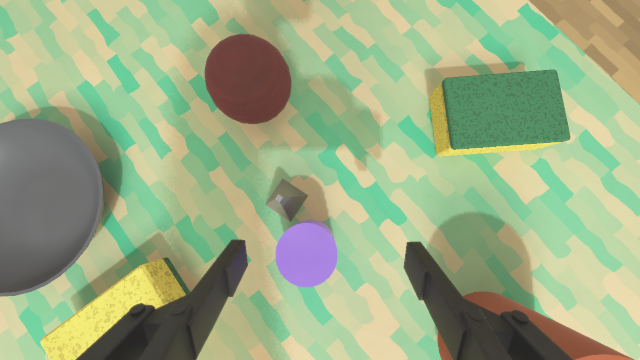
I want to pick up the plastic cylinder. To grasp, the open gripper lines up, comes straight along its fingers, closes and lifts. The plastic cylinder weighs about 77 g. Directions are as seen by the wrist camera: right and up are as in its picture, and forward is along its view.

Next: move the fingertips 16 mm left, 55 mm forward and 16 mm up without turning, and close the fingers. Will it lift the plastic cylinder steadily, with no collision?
No

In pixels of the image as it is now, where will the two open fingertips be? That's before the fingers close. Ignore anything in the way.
(248, 212) and (360, 213)

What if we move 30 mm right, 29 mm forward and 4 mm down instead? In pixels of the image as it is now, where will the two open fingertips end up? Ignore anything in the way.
(302, 245) and (433, 246)

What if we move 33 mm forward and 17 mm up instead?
(261, 214) and (387, 215)

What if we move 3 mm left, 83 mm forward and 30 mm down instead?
(271, 257) and (368, 258)

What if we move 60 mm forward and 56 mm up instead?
(269, 161) and (378, 162)

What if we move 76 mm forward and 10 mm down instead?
(273, 237) and (374, 238)

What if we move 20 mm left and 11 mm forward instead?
(220, 246) and (365, 248)

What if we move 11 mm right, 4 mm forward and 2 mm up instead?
(267, 246) and (421, 248)
